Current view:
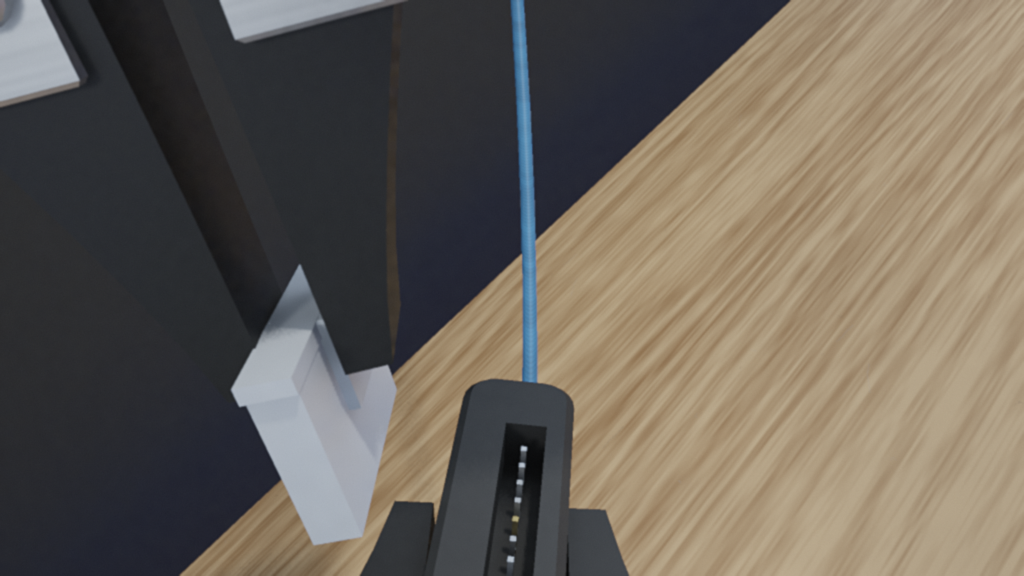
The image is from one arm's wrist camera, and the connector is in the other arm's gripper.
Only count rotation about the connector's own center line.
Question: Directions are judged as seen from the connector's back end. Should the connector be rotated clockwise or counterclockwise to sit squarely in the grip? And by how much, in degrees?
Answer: 4° counterclockwise
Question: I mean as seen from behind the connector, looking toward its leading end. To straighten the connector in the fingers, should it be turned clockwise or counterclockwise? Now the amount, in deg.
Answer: 4° counterclockwise
